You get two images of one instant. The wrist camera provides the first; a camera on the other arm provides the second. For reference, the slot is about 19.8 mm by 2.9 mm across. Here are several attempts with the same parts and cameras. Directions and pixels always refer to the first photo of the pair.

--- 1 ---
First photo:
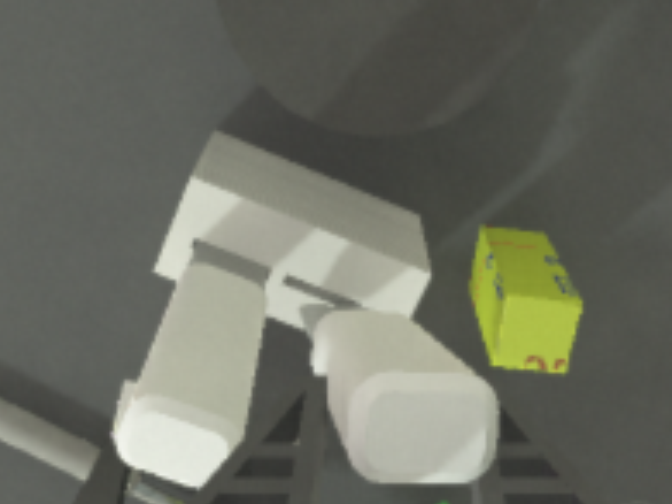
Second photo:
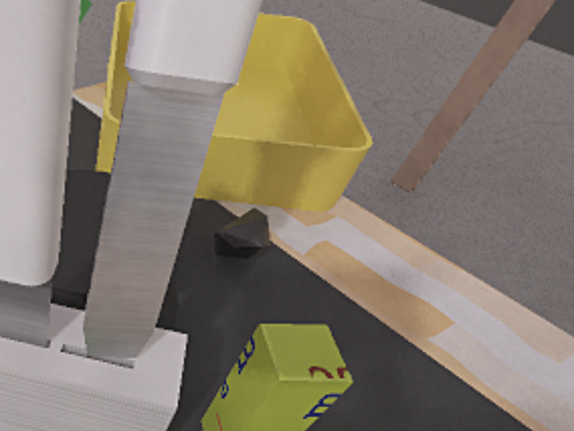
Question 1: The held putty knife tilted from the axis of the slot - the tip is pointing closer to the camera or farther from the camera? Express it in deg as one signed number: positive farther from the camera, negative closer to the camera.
+17
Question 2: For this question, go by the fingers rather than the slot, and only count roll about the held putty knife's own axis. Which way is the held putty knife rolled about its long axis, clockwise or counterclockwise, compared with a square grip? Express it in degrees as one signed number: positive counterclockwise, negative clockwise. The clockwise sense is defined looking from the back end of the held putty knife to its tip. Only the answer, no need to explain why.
-4
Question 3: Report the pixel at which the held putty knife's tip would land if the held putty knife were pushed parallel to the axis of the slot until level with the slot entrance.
(333, 302)
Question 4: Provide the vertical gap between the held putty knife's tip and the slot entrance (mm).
2 mm

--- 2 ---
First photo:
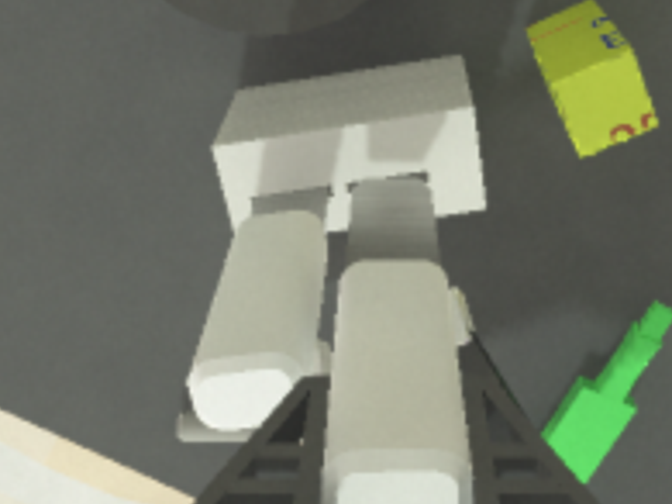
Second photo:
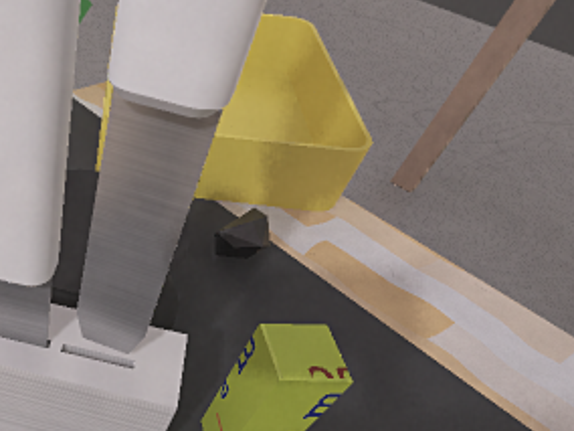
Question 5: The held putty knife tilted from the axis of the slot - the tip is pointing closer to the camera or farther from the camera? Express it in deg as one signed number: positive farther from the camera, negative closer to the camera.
+2
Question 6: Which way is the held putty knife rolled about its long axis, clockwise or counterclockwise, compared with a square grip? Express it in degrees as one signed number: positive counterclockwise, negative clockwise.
0
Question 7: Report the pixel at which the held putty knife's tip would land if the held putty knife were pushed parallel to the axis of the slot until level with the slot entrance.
(391, 174)
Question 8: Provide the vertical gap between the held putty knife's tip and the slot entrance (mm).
3 mm
